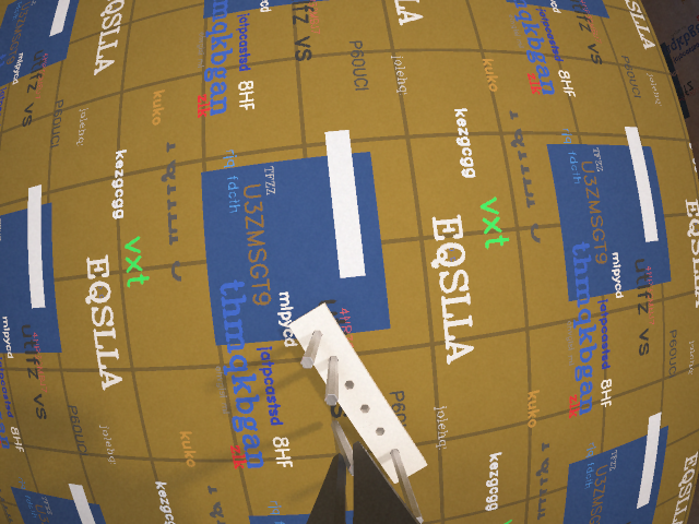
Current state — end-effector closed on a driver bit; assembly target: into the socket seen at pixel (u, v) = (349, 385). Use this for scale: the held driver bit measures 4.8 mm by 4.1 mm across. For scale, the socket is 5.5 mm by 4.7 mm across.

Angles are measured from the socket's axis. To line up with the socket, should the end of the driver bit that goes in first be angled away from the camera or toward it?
toward
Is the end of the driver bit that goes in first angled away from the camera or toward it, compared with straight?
away
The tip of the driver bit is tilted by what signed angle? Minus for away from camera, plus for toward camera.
-7.9°
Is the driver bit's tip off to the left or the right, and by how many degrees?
The left, 6.0°
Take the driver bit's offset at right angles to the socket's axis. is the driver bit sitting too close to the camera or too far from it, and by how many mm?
too far from the camera, 21 mm
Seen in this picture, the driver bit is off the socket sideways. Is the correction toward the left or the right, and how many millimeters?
Toward the right, 8 mm
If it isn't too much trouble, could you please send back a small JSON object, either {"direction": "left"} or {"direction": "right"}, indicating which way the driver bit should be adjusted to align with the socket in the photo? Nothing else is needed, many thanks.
{"direction": "right"}
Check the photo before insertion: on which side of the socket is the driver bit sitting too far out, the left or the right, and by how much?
The left, 8 mm
